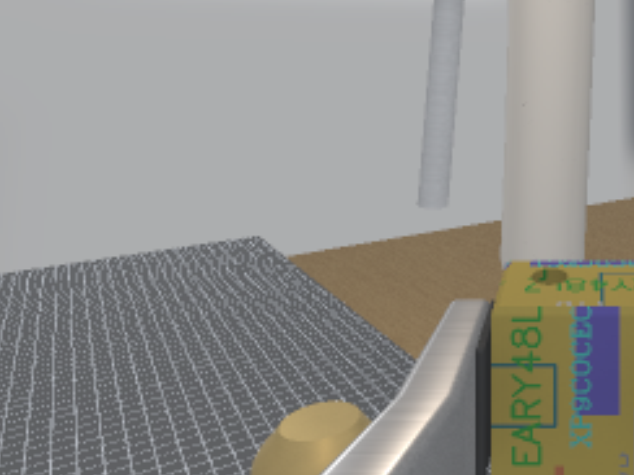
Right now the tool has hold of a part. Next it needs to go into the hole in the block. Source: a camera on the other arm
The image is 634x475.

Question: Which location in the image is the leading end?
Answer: (432, 204)

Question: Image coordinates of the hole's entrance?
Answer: (549, 276)

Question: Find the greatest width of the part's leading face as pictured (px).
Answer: 31

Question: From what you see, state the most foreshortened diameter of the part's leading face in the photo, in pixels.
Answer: 10

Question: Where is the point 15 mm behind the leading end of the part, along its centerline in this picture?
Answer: (440, 109)

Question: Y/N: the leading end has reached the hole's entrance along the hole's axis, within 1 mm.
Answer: No

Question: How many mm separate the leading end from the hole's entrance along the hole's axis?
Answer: 19.4 mm

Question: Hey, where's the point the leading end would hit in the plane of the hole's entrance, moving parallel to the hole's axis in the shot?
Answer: (433, 324)

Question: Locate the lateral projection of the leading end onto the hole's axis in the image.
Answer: (549, 173)

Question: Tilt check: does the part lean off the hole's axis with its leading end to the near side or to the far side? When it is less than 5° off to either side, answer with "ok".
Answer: ok

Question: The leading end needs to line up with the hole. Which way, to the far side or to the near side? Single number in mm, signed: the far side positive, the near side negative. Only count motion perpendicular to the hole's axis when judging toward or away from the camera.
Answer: 14.7

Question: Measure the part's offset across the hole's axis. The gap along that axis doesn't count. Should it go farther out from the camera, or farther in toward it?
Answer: Farther out from the camera, 14.7 mm.

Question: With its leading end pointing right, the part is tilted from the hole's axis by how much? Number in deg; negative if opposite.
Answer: -4.7
